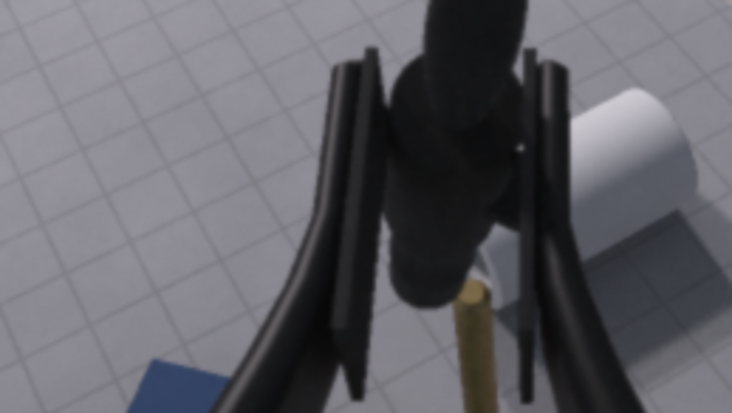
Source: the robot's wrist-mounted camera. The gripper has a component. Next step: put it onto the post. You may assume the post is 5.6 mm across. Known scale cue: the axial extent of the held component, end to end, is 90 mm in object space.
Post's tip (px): [471, 292]
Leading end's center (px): [427, 272]
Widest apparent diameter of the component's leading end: 78 px
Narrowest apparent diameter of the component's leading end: 75 px
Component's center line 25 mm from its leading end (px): [438, 216]
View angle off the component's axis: 15°
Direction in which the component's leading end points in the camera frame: [-0.10, 0.36, 0.93]
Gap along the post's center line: 8.3 mm
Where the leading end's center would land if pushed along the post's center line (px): [432, 303]
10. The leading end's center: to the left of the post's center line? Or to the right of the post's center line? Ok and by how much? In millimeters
Left, 5.6 mm
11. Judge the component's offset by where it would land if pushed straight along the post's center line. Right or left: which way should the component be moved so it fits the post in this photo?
right
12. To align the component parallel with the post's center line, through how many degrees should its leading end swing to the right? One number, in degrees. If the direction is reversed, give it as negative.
5
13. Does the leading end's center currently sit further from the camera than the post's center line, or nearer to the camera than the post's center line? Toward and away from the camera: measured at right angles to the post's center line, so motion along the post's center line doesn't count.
Nearer
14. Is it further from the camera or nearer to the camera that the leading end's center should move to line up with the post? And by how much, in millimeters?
Further, 1.0 mm
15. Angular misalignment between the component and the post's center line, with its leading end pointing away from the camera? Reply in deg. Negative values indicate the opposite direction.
17
